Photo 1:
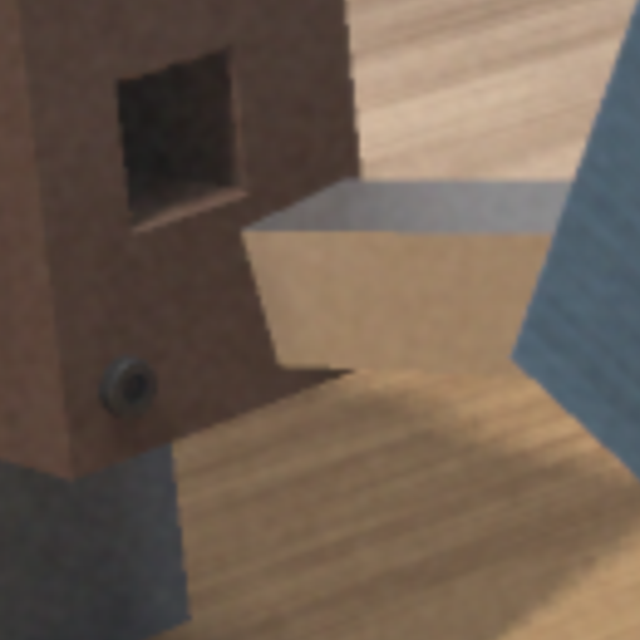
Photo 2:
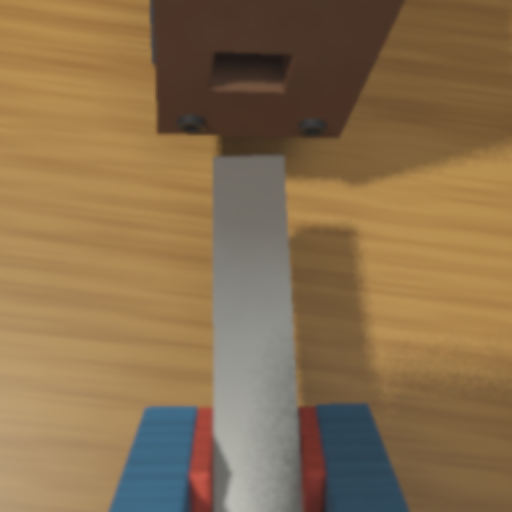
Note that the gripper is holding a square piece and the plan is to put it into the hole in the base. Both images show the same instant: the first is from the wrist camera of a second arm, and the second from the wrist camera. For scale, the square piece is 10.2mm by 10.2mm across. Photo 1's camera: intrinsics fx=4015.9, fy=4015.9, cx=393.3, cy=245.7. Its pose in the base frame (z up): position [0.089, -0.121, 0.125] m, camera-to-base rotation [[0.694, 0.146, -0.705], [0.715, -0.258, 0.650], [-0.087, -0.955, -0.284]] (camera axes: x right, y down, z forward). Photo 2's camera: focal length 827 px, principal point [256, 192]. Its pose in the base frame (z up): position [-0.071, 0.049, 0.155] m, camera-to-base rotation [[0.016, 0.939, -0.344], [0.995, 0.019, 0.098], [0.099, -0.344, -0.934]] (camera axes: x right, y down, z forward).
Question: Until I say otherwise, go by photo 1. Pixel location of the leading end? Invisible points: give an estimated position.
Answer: [306, 272]
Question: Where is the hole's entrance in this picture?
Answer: [182, 138]
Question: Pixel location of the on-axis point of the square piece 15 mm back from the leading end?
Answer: [451, 275]
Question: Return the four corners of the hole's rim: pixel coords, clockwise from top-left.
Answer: [118, 84], [230, 49], [245, 191], [134, 229]
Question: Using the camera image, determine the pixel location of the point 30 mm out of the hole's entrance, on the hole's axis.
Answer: [476, 195]
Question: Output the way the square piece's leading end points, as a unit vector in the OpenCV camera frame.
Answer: [-0.67, -0.01, 0.74]
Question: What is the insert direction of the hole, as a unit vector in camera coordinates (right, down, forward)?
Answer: [-0.69, -0.15, 0.71]
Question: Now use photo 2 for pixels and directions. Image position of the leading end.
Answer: [248, 170]
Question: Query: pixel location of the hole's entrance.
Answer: [250, 73]
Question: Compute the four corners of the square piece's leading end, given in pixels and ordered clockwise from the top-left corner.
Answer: [216, 156], [280, 154], [278, 184], [219, 186]
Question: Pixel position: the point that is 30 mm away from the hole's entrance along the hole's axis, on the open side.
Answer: [253, 277]
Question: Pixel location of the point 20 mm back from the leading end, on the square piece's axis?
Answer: [252, 298]
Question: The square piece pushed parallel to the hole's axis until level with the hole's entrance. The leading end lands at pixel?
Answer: [247, 99]
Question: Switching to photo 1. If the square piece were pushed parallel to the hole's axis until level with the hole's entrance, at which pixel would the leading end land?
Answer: [198, 247]
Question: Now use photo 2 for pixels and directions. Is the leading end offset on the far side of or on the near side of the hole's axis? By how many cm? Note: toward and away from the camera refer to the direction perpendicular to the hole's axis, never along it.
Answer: Far side, 0.84 cm
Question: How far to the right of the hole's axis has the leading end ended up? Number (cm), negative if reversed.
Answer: -0.05
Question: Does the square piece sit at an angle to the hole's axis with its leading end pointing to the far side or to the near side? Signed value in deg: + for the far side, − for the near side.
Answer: 7.9
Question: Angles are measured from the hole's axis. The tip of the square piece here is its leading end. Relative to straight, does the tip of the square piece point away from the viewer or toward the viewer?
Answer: away
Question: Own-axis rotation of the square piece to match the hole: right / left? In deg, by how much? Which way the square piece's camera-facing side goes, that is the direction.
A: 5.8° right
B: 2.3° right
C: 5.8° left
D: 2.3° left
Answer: A
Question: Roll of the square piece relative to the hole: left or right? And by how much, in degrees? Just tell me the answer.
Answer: Left, 5.8°
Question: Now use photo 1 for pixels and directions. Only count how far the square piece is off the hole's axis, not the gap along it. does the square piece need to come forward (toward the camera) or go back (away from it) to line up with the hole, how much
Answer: forward, 3.6 mm
